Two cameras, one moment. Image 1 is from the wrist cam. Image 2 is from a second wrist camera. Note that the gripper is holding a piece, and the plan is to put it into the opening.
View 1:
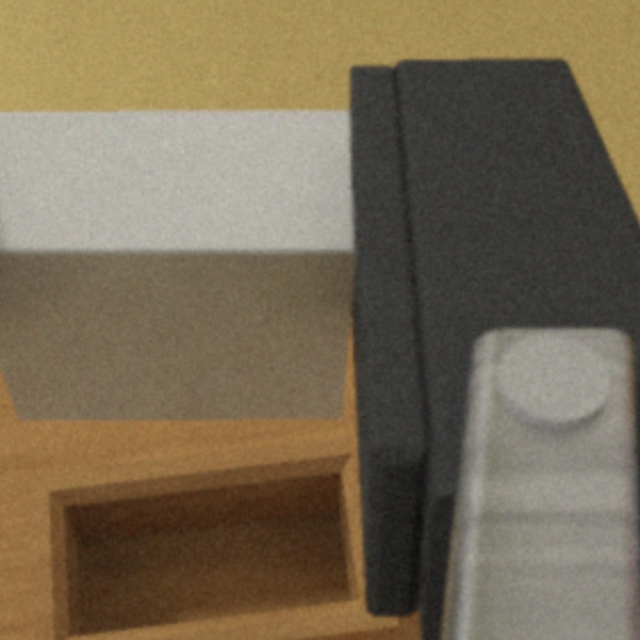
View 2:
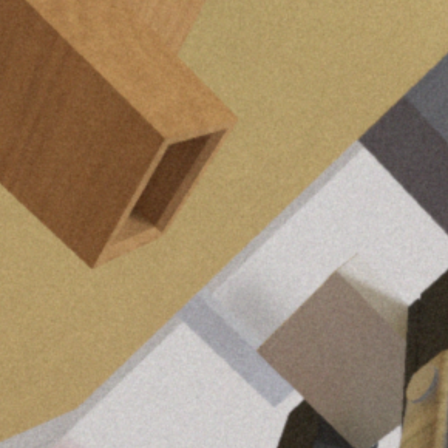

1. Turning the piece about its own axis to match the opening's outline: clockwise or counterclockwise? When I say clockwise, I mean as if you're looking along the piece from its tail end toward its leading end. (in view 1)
counterclockwise
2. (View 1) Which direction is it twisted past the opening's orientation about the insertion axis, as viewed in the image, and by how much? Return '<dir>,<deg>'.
clockwise,7
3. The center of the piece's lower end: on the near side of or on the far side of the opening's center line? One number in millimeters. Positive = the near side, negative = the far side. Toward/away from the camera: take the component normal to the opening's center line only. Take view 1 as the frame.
-4.8
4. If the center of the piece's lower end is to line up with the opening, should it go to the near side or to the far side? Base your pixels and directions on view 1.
near side
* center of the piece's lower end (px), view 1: (182, 357)
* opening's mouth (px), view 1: (208, 548)
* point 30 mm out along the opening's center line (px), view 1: (186, 389)
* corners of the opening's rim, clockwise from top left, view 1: (62, 502), (341, 467), (360, 596), (68, 633)
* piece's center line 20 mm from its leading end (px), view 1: (164, 206)
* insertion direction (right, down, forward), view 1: [0.01, 0.58, 0.82]
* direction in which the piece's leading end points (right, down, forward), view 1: [0.00, 0.57, 0.82]
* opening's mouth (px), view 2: (164, 195)
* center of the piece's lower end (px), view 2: (306, 302)
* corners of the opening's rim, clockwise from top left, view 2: (171, 148), (220, 134), (159, 231), (111, 253)
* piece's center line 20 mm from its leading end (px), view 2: (398, 395)
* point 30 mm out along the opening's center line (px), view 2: (320, 348)
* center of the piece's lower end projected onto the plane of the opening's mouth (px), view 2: (188, 185)
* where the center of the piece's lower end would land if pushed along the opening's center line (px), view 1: (200, 484)
